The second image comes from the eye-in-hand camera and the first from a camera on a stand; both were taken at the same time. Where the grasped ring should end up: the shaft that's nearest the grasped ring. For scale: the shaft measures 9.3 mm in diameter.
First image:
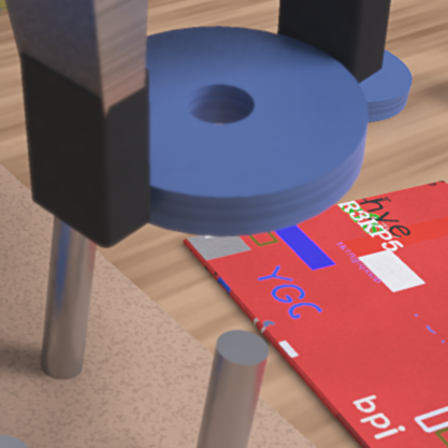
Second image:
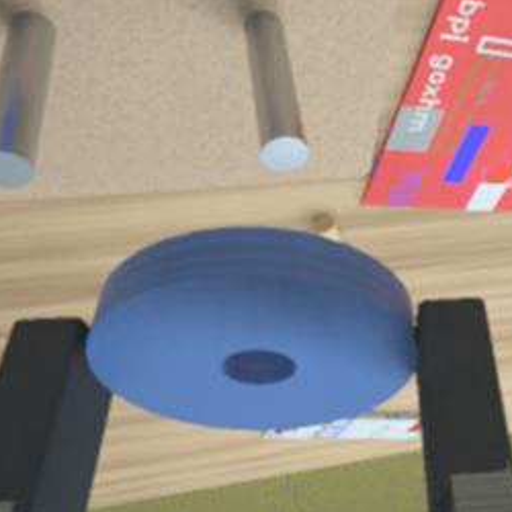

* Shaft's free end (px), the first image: (242, 347)
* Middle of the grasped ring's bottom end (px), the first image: (218, 143)
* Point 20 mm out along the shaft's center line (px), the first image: (261, 255)
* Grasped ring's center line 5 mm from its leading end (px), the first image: (219, 117)
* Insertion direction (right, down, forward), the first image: [-0.12, 0.83, 0.55]
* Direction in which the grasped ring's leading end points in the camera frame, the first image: [0.01, 0.78, 0.63]
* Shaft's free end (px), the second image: (284, 154)
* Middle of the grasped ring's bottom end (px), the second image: (262, 321)
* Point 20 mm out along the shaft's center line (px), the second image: (298, 234)
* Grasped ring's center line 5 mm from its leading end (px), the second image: (259, 351)
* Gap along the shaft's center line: 41 mm
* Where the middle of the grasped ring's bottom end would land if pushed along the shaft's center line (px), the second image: (241, 132)
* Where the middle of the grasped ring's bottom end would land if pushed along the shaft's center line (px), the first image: (184, 342)

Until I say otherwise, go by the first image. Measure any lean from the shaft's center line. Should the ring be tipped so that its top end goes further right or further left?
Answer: right

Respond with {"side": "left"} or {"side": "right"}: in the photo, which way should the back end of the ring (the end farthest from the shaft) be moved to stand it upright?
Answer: {"side": "right"}

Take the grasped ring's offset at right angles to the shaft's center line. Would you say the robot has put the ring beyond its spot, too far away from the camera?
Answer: No

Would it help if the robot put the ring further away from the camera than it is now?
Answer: Yes

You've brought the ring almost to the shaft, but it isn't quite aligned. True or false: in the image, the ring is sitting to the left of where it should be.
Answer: True

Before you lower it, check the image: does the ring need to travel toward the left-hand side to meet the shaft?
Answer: No

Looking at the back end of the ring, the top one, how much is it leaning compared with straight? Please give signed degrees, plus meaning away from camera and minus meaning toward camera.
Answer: -7°

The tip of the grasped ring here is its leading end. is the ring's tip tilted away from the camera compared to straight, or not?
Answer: yes
